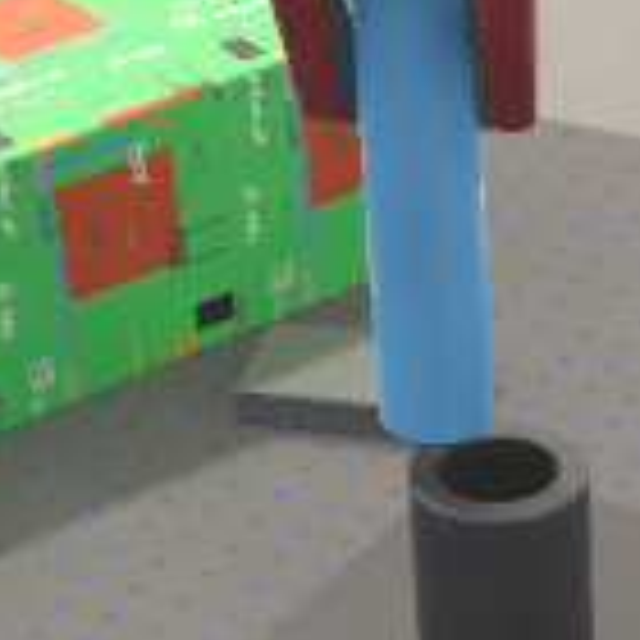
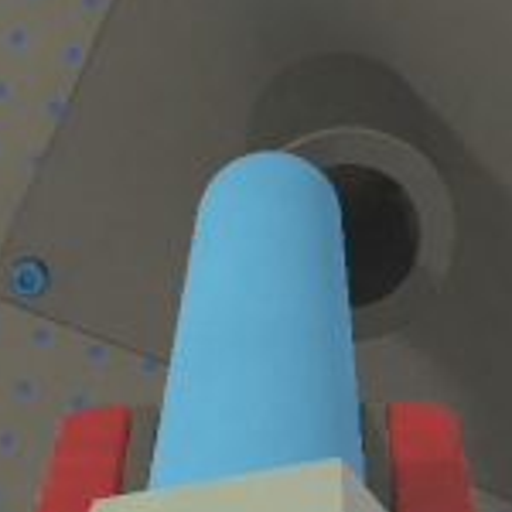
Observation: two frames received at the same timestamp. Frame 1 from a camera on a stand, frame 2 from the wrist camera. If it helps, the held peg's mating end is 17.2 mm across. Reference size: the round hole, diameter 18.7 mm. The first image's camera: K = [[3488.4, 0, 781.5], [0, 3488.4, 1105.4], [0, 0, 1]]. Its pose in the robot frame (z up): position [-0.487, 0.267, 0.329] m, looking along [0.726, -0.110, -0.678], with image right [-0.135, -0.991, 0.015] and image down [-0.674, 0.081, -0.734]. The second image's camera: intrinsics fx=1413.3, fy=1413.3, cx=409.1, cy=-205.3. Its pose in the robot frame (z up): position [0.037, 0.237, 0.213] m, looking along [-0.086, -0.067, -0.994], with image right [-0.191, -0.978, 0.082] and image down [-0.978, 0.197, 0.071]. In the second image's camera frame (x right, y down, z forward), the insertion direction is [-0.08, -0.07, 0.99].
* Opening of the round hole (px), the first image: (498,469)
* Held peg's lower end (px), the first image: (437,425)
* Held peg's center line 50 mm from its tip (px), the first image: (419,120)
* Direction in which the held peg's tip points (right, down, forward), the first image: [-0.02, 0.73, 0.68]
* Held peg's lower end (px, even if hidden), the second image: (269,215)
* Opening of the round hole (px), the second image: (346,236)
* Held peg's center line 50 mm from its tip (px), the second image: (260,427)
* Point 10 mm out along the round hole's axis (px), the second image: (350,269)
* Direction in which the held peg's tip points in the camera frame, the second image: [-0.08, -0.07, 0.99]
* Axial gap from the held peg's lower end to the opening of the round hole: 4.3 mm
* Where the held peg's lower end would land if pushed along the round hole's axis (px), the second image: (270,202)
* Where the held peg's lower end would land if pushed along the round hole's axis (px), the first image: (439,450)

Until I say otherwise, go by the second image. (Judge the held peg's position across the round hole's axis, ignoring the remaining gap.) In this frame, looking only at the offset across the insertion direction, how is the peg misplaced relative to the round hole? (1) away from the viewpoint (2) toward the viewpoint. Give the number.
2

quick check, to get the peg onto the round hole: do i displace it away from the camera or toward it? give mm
away from the camera, 4.9 mm

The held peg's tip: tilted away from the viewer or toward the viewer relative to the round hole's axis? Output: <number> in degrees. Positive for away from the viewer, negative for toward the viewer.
0

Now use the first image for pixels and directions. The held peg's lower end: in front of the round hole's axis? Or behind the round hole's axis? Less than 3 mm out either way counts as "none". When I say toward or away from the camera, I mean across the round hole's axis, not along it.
Behind

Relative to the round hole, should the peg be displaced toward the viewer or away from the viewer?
Toward the viewer
